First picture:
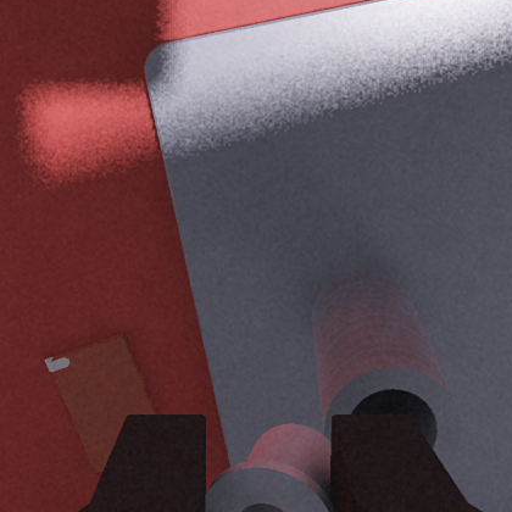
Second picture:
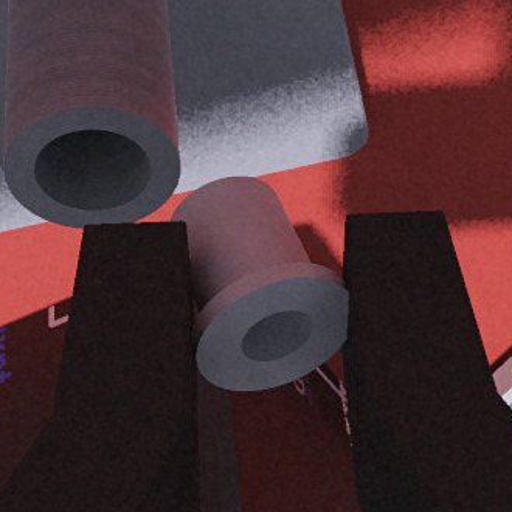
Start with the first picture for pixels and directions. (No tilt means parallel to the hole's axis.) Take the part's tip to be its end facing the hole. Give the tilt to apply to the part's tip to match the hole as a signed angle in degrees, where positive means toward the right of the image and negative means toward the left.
-14°

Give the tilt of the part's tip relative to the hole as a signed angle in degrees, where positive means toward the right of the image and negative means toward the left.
+14°

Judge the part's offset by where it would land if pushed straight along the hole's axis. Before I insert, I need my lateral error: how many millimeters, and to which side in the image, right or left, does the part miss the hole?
13.7 mm, left
